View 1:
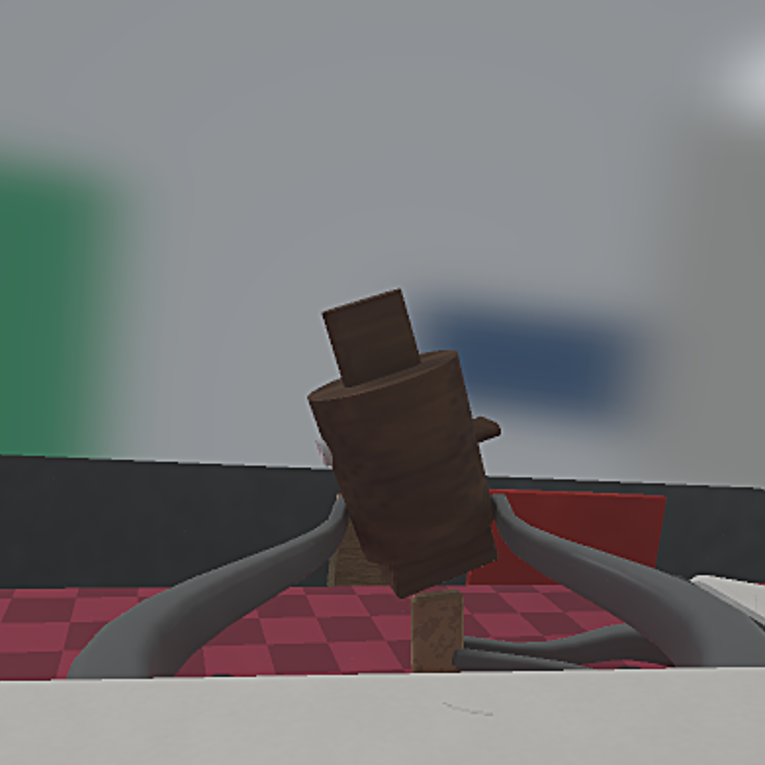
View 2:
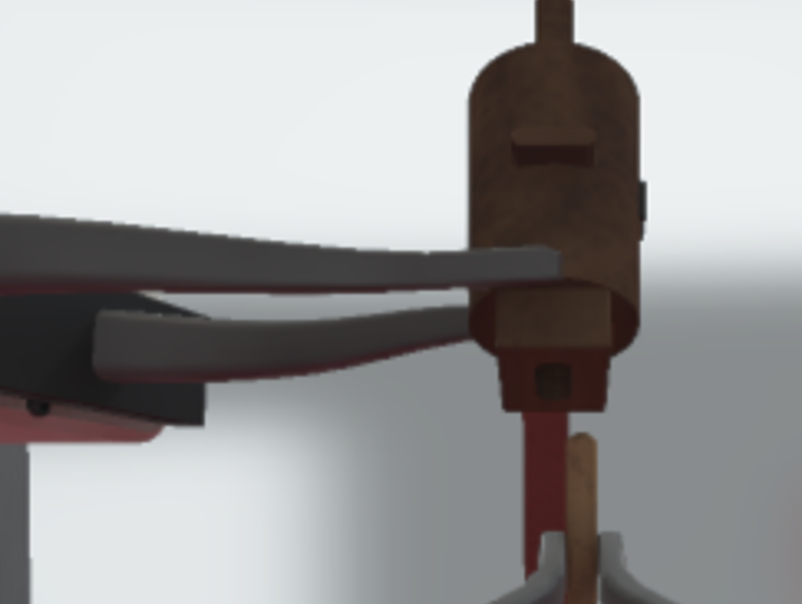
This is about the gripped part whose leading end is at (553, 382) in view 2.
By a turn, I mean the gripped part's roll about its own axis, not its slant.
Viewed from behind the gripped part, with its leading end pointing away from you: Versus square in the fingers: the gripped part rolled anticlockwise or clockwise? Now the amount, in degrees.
Anticlockwise, 18°

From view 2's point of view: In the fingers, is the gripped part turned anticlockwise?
No

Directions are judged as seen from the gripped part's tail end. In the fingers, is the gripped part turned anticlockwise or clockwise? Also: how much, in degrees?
Anticlockwise, 18°

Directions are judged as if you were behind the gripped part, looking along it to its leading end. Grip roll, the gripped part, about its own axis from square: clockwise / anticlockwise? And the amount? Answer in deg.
Anticlockwise, 18°
